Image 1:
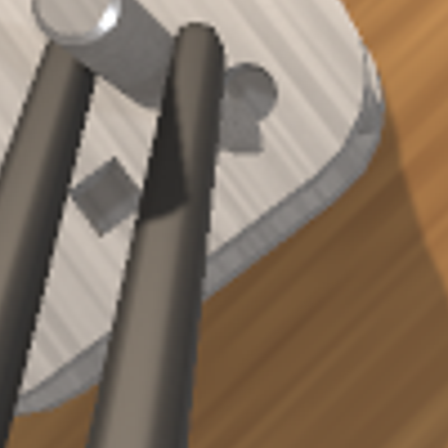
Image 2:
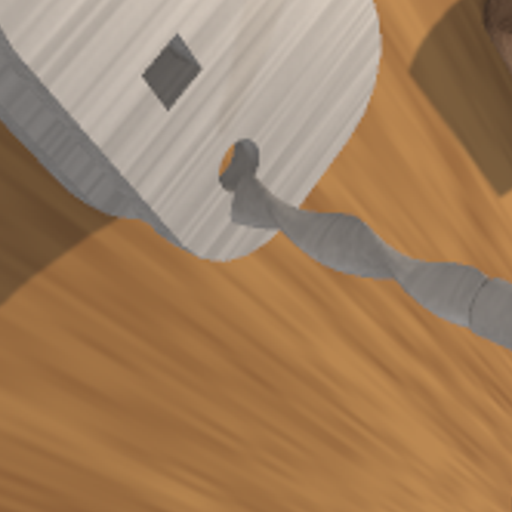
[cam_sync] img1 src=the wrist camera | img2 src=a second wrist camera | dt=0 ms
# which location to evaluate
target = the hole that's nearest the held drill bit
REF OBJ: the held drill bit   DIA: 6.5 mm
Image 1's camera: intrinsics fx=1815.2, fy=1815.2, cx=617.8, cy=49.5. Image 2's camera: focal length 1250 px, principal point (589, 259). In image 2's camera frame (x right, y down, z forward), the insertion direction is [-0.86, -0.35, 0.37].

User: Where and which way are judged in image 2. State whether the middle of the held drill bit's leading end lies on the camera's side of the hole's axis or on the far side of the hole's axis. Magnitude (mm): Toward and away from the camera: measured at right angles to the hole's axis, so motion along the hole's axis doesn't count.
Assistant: 5.0 mm to the camera's side
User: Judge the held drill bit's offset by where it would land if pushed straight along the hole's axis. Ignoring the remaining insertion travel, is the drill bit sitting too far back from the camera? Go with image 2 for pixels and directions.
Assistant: No.
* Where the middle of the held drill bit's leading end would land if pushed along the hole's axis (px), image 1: (244, 148)
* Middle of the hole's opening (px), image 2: (239, 166)
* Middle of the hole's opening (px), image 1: (245, 94)
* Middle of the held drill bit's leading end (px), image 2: (241, 197)
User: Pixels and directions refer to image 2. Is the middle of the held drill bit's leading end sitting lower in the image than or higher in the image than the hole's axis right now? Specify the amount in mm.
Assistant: 3.3 mm lower
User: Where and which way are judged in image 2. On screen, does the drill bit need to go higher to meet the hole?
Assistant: Yes
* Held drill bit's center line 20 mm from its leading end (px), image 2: (377, 257)
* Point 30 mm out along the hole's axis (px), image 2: (439, 252)
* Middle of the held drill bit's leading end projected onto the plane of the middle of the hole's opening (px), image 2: (203, 180)
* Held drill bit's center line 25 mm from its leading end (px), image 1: (183, 95)
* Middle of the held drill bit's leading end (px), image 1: (234, 139)
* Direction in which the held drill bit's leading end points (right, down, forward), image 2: [-0.86, -0.35, 0.37]
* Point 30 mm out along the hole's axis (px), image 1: (187, 33)
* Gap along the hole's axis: 5.9 mm
